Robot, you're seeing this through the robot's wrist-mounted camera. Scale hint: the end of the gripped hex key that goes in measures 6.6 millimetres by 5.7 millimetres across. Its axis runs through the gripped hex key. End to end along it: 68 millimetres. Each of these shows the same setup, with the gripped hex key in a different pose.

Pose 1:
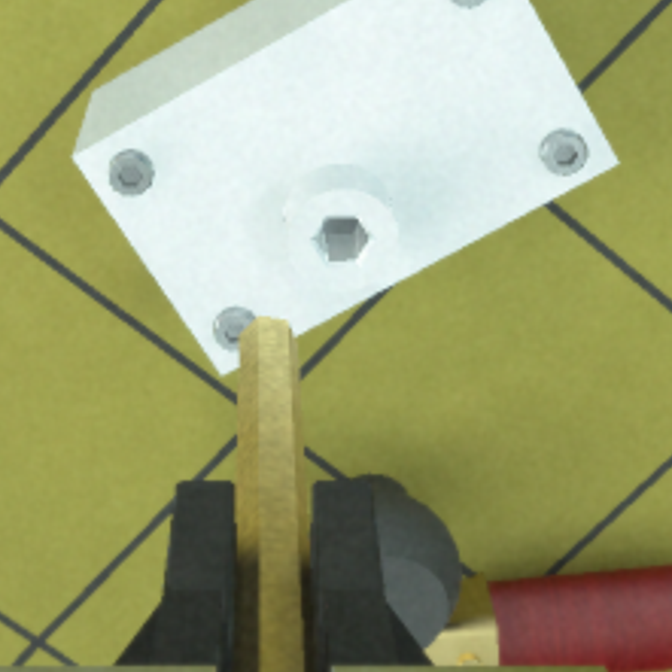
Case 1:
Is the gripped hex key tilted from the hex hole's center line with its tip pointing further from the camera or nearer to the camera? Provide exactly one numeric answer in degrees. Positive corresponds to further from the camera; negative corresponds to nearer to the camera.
0
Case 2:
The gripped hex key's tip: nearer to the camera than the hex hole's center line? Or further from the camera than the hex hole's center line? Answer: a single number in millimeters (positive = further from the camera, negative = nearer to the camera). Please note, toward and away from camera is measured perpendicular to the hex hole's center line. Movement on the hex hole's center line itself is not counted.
0.7
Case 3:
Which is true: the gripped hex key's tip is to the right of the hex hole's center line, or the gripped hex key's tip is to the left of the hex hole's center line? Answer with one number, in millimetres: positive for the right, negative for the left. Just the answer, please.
-9.8
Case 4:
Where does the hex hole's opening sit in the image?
(342, 240)
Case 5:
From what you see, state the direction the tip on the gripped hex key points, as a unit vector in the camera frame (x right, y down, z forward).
[-0.01, -0.28, 0.96]

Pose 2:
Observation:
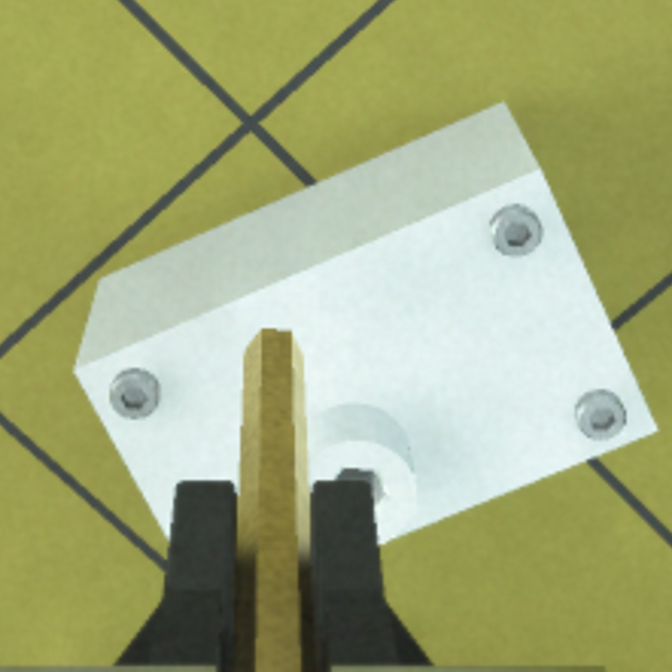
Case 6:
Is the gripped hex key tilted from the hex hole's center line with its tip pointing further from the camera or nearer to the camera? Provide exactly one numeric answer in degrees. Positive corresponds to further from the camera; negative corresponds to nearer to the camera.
0
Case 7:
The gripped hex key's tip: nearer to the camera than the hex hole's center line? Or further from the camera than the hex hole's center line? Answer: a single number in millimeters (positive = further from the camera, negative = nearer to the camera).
-19.9
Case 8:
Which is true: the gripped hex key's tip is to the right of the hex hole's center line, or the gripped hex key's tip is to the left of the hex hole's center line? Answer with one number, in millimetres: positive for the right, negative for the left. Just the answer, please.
-8.4
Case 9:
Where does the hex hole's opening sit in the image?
(356, 494)
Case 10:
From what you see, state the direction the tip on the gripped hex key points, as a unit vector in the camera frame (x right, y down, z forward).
[0.00, -0.24, 0.97]

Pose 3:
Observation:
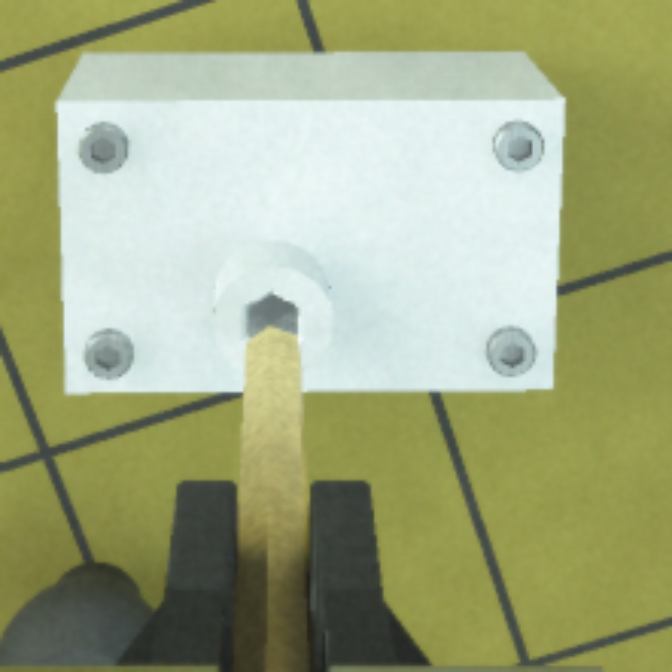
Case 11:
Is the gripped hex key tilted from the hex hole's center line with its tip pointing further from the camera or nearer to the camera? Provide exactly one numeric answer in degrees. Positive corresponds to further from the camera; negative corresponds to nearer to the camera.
-3
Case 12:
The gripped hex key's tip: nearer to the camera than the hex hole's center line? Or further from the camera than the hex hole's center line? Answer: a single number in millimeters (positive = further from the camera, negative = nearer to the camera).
-0.1
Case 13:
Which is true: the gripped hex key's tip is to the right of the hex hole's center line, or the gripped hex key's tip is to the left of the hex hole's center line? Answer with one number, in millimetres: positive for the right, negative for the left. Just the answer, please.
0.0
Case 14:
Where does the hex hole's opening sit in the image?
(272, 323)
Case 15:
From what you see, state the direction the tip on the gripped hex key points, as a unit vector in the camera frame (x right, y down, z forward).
[0.00, -0.24, 0.97]

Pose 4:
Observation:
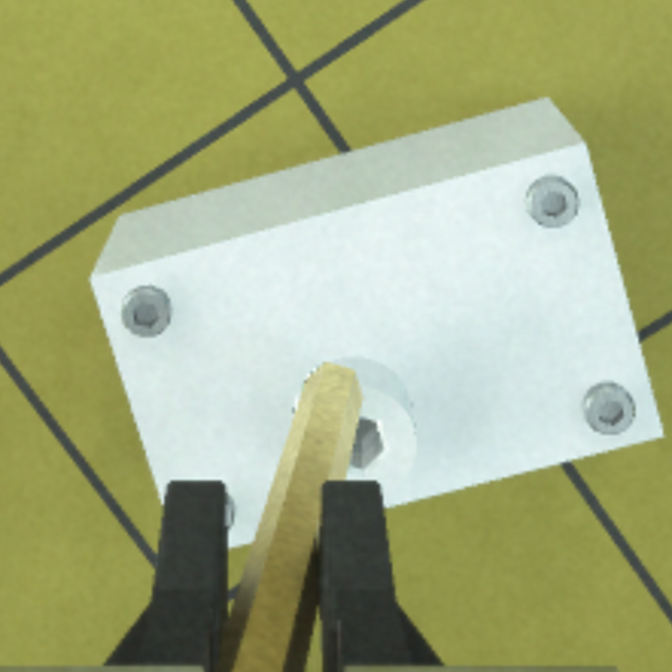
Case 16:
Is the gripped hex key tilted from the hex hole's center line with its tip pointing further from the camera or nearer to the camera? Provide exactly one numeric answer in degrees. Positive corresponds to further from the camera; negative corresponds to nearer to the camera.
2
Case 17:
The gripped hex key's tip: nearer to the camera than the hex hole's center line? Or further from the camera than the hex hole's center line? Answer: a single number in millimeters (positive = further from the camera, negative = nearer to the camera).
-8.0
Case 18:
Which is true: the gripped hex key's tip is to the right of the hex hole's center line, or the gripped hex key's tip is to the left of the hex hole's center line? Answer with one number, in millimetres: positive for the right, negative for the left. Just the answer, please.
-2.0
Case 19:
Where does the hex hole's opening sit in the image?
(355, 444)
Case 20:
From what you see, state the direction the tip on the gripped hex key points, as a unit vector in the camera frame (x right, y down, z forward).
[0.16, -0.12, 0.98]

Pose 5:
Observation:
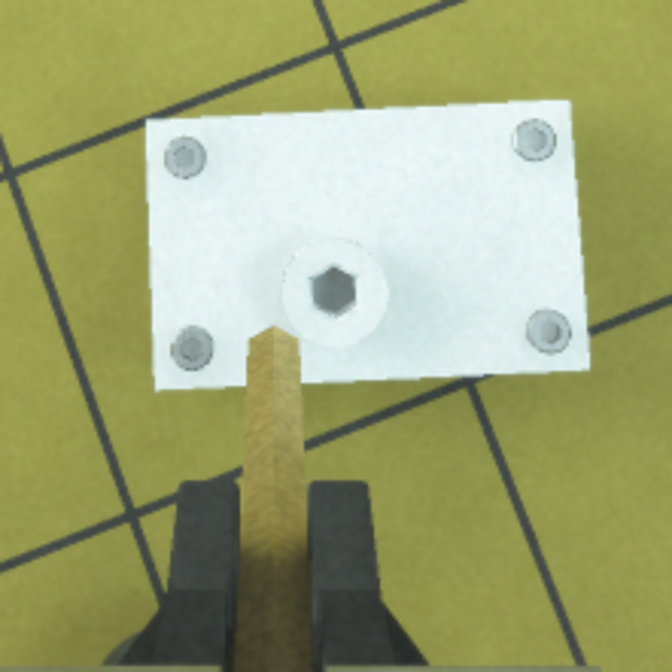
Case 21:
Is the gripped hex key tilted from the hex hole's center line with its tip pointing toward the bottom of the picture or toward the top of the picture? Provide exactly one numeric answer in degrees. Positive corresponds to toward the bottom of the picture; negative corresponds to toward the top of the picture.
-22
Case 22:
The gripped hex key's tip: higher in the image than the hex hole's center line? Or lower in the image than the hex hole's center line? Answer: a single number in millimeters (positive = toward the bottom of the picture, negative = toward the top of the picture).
3.6
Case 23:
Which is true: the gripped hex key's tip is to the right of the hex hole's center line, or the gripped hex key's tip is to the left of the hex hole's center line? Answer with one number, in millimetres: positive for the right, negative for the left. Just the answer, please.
-7.6
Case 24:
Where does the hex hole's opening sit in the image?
(334, 292)
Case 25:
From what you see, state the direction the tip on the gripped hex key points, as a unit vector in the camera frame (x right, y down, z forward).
[0.00, -0.24, 0.97]
